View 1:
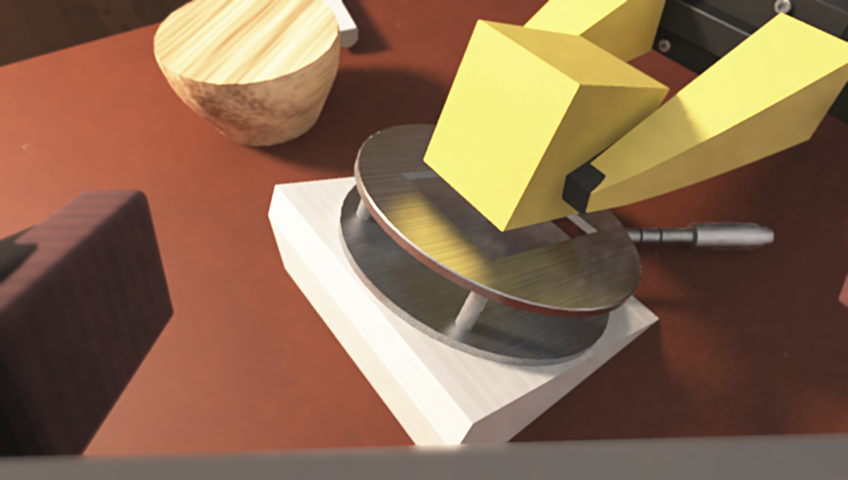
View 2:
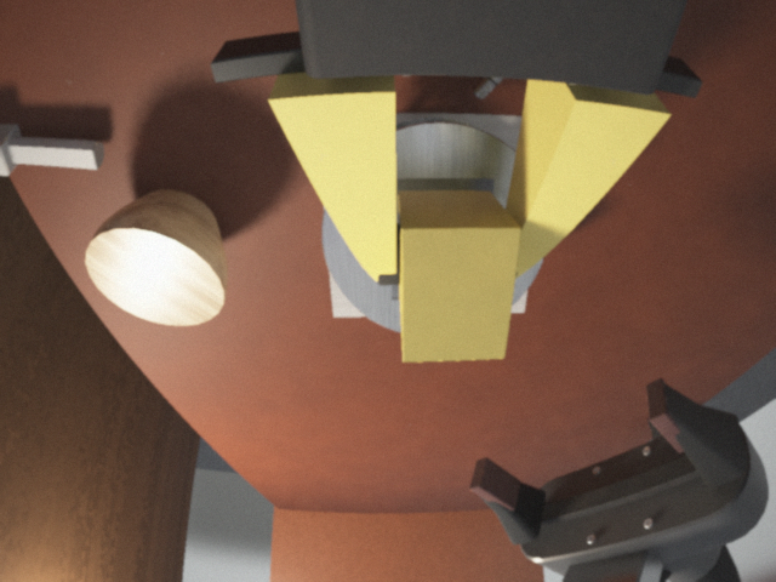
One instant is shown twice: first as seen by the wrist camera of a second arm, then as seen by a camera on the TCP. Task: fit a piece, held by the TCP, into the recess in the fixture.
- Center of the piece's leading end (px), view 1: [512, 186]
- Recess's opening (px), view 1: [503, 203]
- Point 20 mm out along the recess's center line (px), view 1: [530, 149]
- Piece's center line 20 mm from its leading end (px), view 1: [540, 130]
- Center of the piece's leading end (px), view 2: [442, 247]
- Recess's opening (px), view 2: [441, 242]
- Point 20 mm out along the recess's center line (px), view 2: [447, 261]
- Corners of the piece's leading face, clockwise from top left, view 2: [398, 190], [489, 190], [481, 298], [399, 300]
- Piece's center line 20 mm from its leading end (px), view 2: [449, 268]
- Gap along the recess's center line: 6.6 mm
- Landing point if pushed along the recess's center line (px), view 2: [441, 241]
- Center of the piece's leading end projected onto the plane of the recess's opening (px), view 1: [503, 203]
